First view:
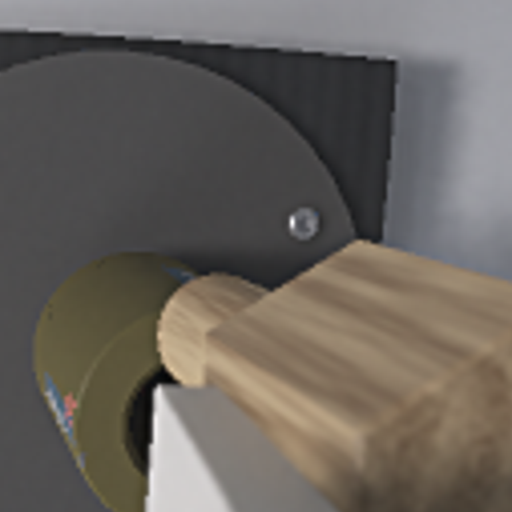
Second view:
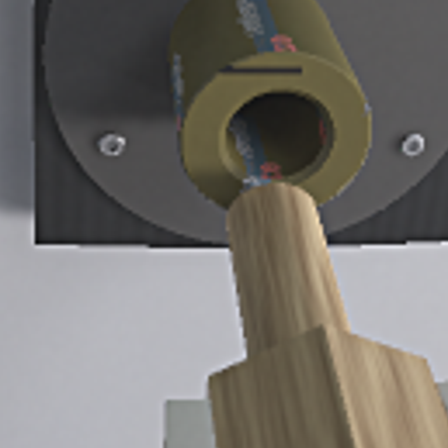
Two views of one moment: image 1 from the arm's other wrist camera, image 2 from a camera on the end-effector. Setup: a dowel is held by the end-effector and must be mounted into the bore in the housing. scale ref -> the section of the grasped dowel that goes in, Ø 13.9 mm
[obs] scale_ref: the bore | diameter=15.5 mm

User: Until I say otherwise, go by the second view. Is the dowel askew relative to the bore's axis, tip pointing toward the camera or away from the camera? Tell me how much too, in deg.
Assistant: Toward, 4°

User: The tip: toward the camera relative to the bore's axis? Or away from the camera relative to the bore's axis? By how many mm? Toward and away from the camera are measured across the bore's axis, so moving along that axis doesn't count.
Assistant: Away, 11 mm

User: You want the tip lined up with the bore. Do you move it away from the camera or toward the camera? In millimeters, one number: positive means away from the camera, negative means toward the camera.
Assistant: -11

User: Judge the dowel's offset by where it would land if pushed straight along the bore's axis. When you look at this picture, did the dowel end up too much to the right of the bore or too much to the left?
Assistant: left
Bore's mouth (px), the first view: (193, 422)
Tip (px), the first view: (216, 333)
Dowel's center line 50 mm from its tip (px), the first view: (394, 447)
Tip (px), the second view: (271, 219)
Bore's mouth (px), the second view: (276, 139)
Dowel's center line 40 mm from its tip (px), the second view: (313, 408)
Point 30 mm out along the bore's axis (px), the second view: (309, 251)
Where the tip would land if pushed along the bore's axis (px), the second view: (268, 205)
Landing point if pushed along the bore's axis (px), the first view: (206, 325)

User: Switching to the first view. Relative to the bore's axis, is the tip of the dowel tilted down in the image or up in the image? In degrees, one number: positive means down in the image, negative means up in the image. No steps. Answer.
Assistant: 4

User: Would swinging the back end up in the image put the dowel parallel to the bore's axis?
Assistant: No
